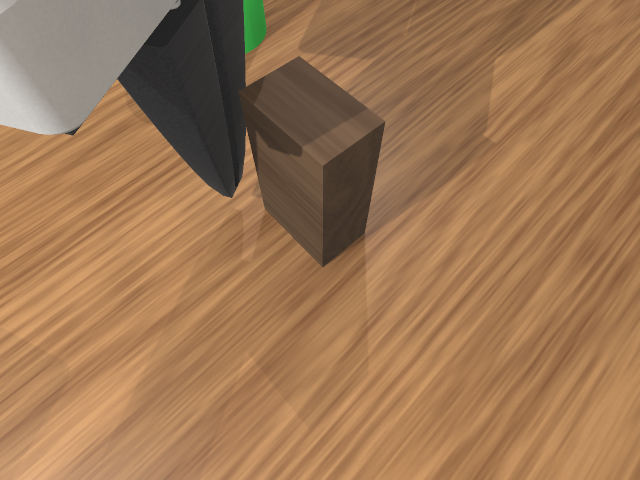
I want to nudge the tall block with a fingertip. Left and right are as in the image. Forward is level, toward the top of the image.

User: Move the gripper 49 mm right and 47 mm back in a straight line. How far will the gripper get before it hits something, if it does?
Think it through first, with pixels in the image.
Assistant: Path of the gripper's tip: [233, 187] to [323, 263]
Height above the table: 15 mm to 15 mm
After 7 mm, a finger hits the tall block at [238, 91].
Answer: About 7 mm
